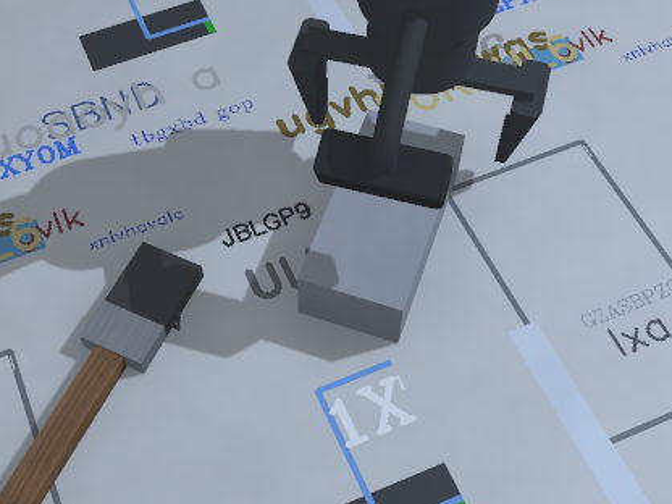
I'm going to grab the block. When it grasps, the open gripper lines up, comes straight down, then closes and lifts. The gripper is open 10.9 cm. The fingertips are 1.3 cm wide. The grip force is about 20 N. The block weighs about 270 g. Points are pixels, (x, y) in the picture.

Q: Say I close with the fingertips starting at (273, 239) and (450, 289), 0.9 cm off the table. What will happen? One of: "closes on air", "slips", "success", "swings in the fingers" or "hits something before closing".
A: success
